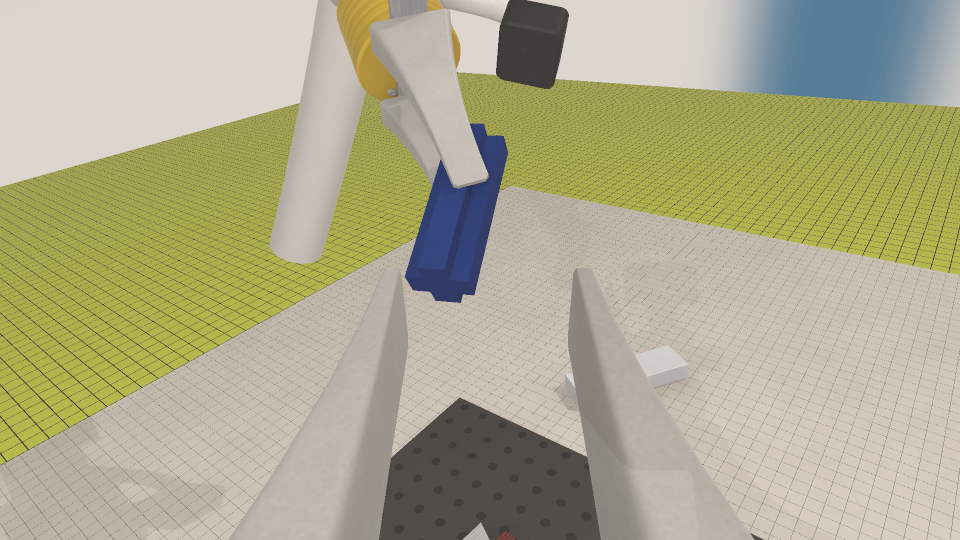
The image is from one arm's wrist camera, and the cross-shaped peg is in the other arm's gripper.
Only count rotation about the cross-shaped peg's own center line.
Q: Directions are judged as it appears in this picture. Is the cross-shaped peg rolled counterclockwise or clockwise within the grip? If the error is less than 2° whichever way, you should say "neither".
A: counterclockwise
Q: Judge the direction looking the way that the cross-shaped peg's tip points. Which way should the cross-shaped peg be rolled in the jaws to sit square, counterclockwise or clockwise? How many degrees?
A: 15.2° counterclockwise
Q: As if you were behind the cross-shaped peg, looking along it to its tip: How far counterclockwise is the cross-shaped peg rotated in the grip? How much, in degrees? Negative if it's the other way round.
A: -15.2
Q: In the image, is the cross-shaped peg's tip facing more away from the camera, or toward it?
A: toward
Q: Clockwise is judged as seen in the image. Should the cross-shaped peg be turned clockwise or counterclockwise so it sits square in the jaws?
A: clockwise
